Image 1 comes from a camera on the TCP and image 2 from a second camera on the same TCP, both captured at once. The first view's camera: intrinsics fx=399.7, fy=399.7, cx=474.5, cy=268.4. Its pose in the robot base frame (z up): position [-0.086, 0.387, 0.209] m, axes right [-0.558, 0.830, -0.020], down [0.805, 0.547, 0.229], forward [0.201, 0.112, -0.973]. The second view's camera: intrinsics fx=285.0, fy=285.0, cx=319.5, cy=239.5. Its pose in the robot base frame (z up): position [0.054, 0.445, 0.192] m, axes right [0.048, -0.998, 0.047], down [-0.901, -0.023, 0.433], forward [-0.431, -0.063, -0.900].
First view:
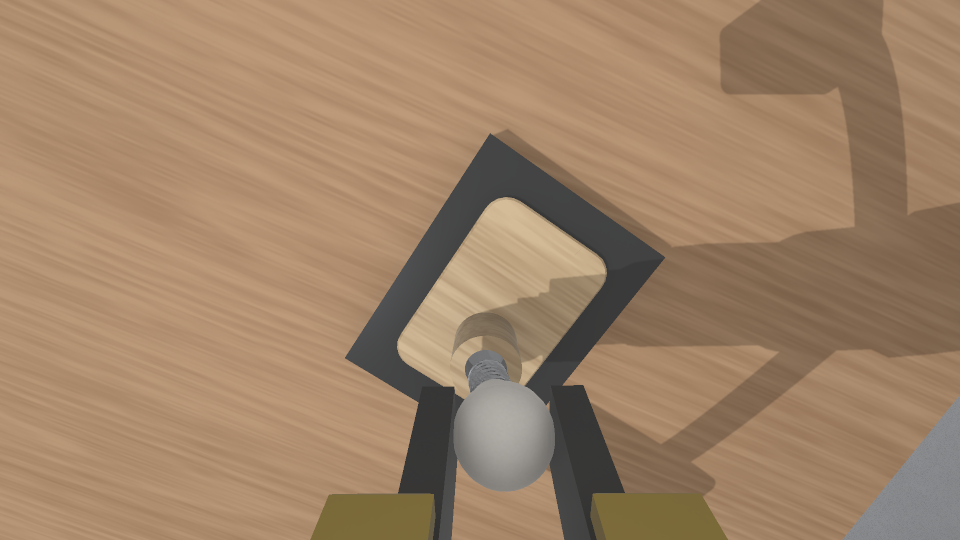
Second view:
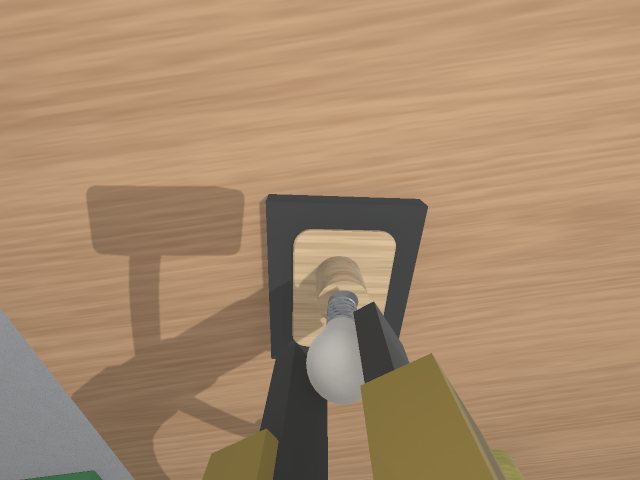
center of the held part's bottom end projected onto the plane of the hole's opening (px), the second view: (341, 302)
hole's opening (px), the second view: (343, 302)
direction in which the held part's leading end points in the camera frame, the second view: [0.06, -0.49, 0.87]
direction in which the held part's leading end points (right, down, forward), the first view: [-0.11, -0.23, 0.97]
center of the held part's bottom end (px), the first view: (487, 376)
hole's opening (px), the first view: (485, 369)
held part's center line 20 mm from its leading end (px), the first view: (497, 410)
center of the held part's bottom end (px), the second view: (342, 306)
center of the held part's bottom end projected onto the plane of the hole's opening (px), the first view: (487, 371)
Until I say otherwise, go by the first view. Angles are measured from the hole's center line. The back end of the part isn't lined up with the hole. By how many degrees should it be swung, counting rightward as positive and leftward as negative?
-7.3°
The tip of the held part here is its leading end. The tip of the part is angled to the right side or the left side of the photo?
It is angled to the left side.
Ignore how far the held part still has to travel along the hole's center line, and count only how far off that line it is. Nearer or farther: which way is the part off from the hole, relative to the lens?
Farther
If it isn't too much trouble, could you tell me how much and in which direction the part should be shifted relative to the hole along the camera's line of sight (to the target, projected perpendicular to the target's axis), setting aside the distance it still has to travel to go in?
0.9 mm toward the camera
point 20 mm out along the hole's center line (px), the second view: (348, 333)
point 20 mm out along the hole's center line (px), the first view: (486, 401)
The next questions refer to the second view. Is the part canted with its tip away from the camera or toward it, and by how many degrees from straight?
Tip toward the camera, 2.3°
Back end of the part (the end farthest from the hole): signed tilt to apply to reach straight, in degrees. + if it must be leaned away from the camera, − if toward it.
-2.3°
